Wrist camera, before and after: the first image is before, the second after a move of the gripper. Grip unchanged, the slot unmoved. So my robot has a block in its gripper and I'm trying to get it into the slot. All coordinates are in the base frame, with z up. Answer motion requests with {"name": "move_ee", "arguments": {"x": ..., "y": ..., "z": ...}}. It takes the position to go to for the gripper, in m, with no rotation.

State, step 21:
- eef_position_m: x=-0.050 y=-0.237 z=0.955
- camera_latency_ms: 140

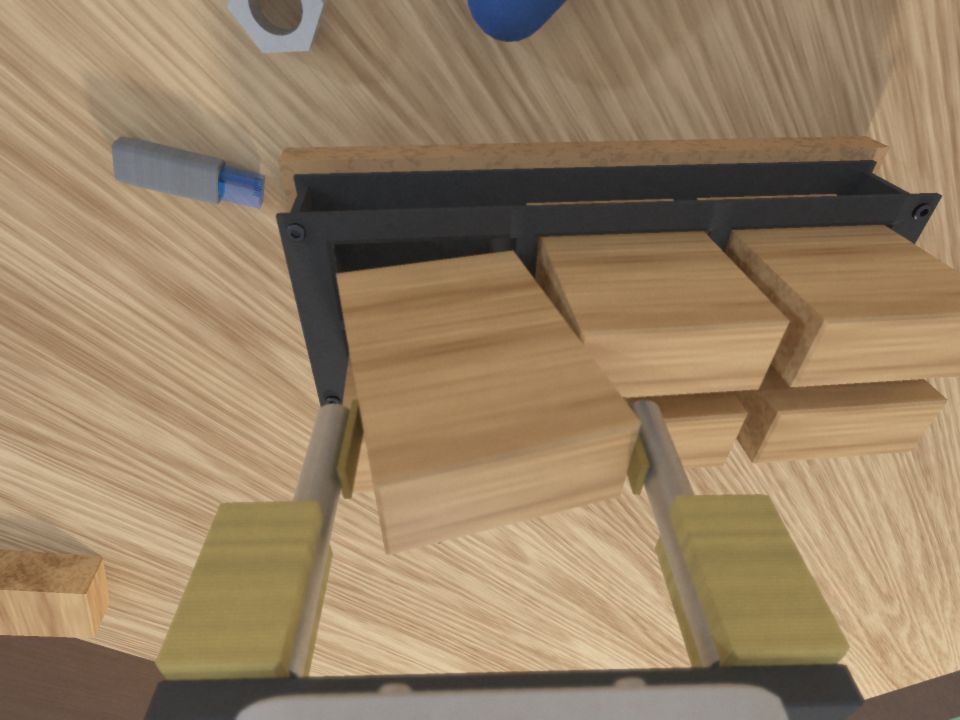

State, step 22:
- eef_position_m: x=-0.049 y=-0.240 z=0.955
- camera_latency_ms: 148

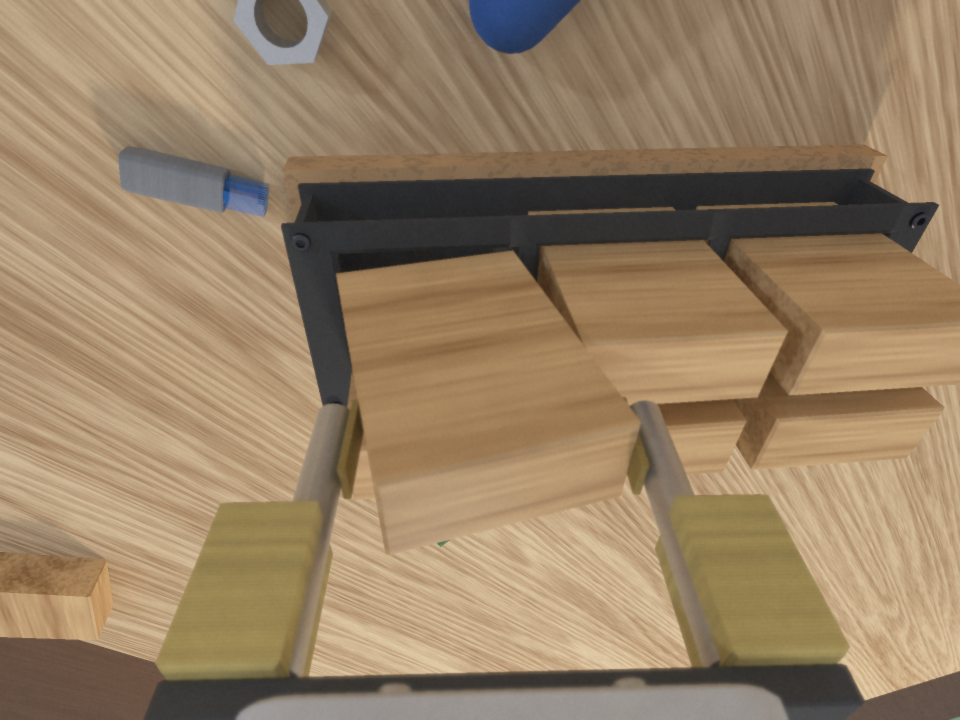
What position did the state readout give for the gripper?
x=-0.049 y=-0.240 z=0.955
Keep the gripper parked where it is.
{"name": "move_ee", "arguments": {"x": -0.049, "y": -0.240, "z": 0.955}}
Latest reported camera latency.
148 ms
